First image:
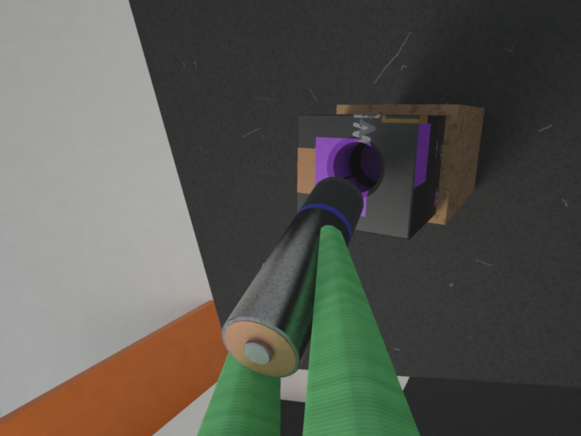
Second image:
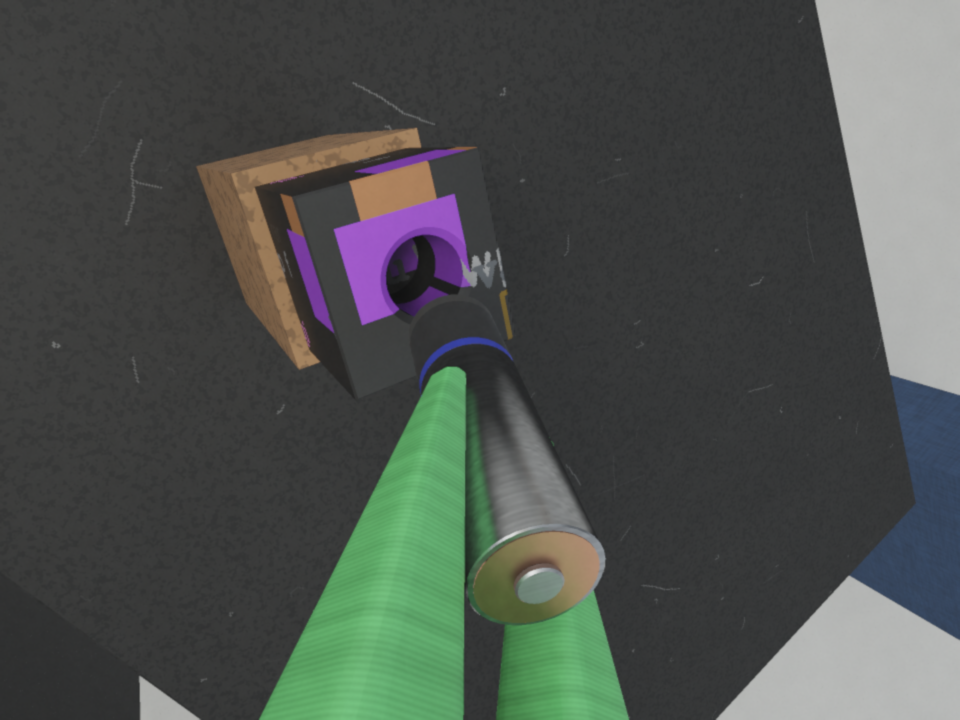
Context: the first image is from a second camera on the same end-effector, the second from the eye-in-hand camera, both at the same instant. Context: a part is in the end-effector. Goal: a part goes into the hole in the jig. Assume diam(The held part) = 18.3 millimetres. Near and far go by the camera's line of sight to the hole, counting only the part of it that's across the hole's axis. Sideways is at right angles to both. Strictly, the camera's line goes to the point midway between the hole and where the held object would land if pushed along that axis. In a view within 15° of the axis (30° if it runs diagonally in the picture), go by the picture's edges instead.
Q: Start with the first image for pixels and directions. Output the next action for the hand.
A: Swing the part's tail end 20 degrees toward the top of the picture, pivoting on its tip. Shift the part 9 mm toward the top of the picture and 2 mm away from the viewer. Then guide it straight in.

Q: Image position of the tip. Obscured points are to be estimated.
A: [337, 200]

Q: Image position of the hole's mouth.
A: [354, 168]

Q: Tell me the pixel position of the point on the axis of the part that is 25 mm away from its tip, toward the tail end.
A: [315, 242]

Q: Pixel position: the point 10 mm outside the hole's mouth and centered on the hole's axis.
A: [344, 171]

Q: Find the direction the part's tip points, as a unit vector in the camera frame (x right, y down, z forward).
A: [0.34, -0.51, 0.78]

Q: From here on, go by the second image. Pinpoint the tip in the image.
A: [451, 333]

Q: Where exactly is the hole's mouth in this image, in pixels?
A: [428, 277]

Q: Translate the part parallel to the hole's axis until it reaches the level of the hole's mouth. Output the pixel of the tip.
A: [405, 307]

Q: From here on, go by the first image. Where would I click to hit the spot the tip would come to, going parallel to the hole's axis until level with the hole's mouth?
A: [365, 188]

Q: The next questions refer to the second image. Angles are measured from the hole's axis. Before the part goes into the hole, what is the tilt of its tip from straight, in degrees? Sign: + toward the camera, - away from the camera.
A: -7°
